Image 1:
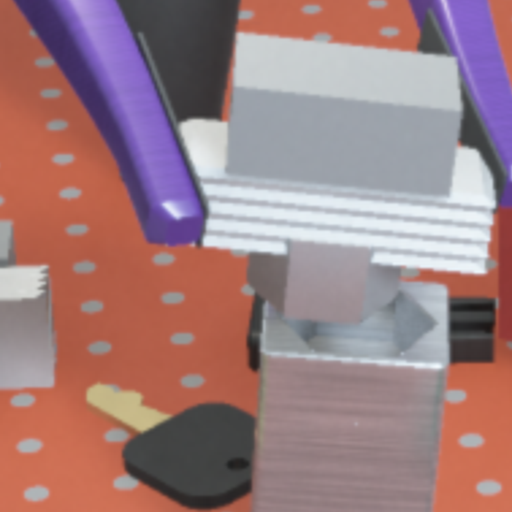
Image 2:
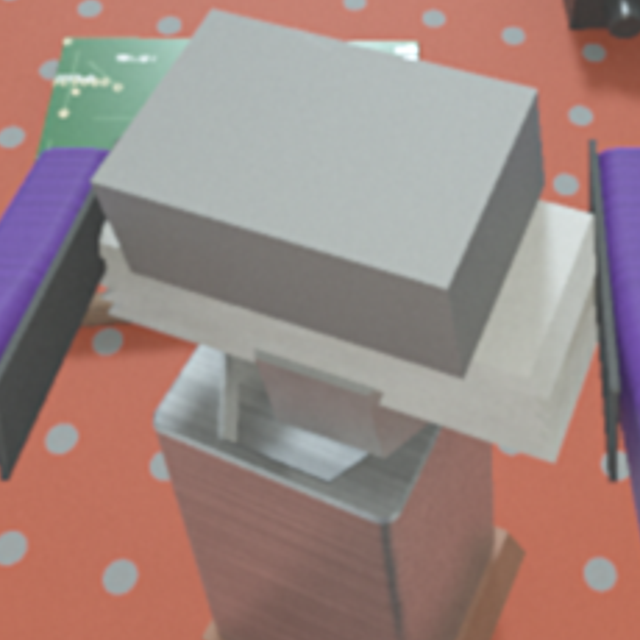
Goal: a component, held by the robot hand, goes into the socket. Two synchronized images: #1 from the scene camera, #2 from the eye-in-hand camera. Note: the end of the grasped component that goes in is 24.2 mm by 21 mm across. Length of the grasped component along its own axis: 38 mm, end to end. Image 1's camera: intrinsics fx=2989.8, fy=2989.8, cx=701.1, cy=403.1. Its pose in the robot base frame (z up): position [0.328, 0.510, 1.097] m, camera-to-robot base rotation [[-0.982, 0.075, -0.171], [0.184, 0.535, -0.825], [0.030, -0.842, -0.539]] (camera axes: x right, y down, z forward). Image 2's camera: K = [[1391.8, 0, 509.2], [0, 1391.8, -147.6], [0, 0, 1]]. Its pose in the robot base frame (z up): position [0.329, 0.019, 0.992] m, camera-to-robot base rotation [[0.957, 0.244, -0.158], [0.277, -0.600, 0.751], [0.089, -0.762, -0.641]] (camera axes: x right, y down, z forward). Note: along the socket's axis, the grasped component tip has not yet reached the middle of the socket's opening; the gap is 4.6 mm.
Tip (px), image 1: (321, 292)
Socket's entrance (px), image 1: (357, 317)
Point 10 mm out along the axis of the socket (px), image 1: (361, 263)
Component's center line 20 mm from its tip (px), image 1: (335, 179)
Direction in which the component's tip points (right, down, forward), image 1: [-0.17, 0.87, 0.46]
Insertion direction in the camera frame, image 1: [-0.13, 0.84, 0.53]
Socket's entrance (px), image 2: (324, 368)
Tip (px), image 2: (374, 355)
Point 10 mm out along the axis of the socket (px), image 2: (316, 316)
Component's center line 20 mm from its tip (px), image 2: (347, 250)
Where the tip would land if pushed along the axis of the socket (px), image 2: (377, 379)
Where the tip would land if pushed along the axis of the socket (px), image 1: (319, 317)
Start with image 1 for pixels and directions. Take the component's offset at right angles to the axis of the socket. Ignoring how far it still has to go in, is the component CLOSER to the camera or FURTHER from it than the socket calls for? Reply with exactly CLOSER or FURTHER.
CLOSER
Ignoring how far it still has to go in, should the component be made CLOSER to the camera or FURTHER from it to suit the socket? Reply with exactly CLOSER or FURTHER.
FURTHER
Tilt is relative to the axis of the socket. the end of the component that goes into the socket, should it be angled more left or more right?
right
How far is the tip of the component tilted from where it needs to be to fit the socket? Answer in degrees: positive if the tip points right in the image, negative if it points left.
-2°
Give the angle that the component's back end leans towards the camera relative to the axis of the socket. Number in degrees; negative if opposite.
-4
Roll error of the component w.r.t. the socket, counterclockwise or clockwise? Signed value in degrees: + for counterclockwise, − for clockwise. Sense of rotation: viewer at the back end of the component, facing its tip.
2
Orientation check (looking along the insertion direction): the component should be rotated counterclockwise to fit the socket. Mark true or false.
False
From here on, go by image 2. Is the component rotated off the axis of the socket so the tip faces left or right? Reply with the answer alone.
Right
